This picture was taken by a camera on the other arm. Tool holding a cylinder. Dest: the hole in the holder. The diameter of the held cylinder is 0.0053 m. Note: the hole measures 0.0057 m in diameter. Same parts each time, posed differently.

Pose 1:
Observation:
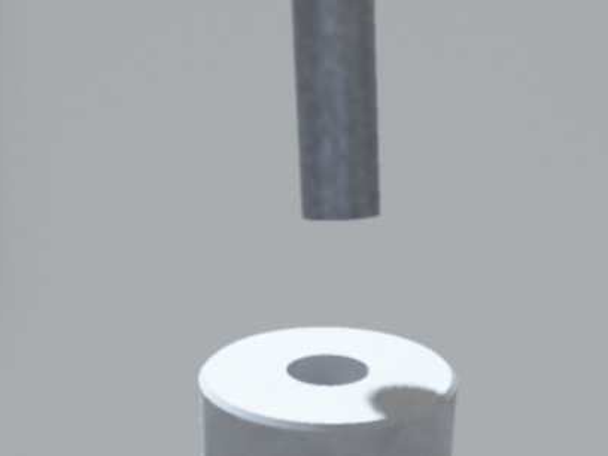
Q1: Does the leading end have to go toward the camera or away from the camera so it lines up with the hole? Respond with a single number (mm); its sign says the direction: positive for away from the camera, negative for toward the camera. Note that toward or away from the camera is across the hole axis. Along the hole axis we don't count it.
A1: -4.1

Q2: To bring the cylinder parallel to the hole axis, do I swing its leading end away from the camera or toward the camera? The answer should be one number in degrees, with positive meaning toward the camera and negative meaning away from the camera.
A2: -6
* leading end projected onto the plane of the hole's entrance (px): [338, 347]
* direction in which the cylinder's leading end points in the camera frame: [0.05, 0.96, 0.27]

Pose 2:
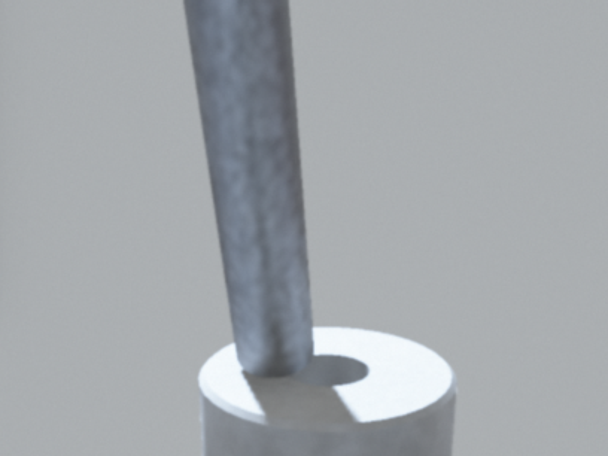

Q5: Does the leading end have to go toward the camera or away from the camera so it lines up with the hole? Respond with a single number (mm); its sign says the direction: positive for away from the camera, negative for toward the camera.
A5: -0.6

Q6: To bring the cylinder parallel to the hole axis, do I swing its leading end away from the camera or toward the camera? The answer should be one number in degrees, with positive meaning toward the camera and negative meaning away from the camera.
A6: 20
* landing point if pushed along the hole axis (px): [275, 365]
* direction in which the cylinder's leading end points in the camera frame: [0.06, 0.75, 0.66]

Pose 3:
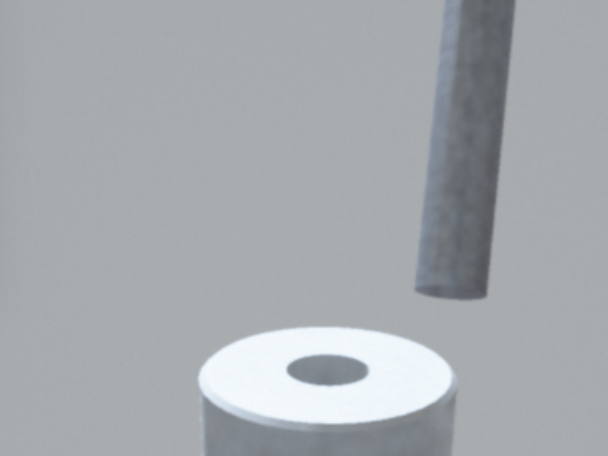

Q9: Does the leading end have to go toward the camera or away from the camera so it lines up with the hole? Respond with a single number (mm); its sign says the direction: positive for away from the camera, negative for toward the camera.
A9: -8.0

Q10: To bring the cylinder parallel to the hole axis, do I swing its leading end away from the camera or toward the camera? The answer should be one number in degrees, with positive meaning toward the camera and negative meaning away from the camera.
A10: -28
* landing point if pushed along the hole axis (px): [447, 334]
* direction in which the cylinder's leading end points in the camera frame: [-0.11, 0.99, -0.10]

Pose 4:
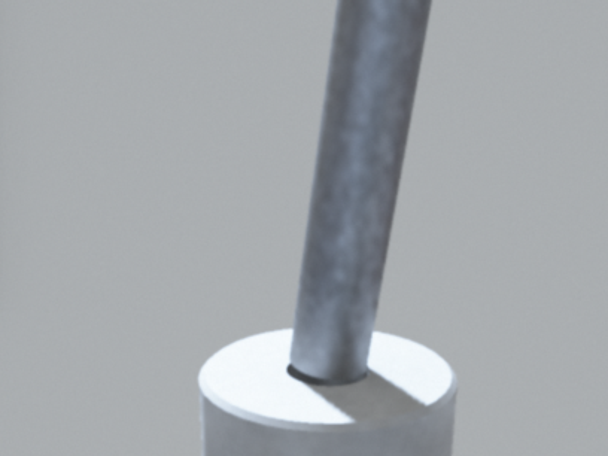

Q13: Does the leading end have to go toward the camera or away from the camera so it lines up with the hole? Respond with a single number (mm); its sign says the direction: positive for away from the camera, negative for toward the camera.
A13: -0.1

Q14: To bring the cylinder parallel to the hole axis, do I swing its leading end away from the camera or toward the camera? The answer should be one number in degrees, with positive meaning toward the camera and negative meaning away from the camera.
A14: 4
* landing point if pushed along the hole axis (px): [327, 368]
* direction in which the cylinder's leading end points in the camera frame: [-0.13, 0.89, 0.43]

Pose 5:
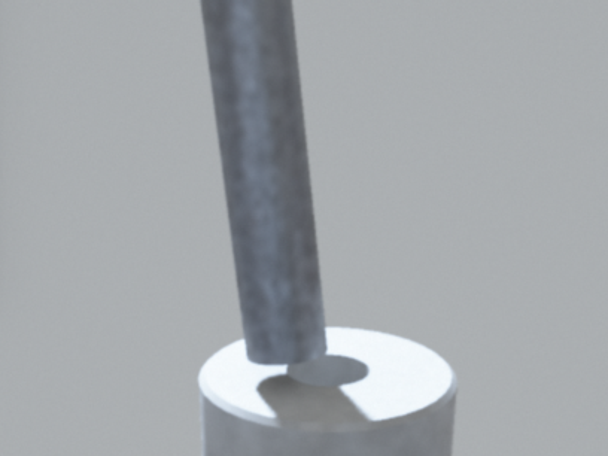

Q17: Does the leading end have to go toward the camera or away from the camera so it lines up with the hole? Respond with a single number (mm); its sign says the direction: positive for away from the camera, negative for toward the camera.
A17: 1.7

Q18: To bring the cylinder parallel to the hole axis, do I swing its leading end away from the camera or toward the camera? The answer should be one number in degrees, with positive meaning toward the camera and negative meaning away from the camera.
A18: -5
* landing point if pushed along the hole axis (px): [287, 379]
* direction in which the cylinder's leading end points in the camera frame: [0.10, 0.95, 0.29]

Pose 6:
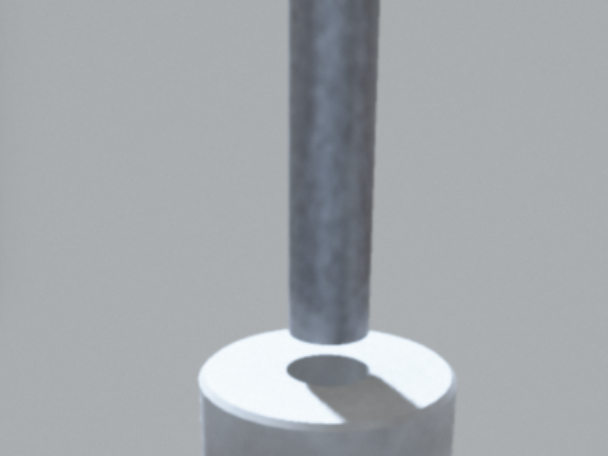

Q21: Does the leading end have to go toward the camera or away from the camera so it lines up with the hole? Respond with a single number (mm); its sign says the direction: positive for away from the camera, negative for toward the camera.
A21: 0.0

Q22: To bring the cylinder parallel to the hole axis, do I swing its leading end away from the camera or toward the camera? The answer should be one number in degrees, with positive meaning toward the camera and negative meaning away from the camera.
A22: 0
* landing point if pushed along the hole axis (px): [327, 369]
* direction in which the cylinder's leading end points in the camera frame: [-0.01, 0.93, 0.37]

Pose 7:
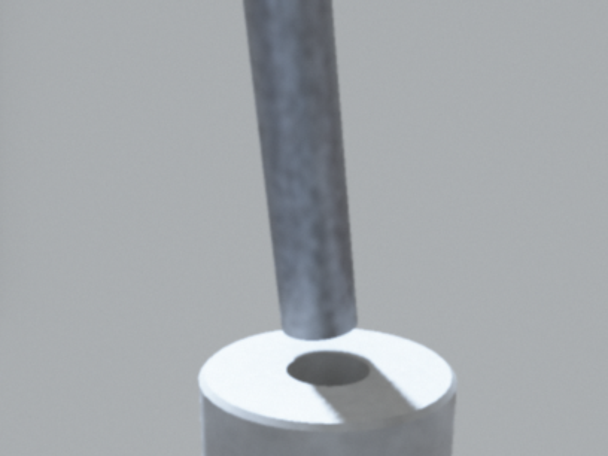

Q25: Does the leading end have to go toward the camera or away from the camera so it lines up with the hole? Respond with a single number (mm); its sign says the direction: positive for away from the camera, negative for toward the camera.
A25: -3.1

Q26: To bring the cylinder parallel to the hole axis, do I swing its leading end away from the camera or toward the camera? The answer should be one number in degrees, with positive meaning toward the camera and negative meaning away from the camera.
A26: 4
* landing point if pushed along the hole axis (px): [319, 352]
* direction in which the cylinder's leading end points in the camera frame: [0.09, 0.90, 0.43]
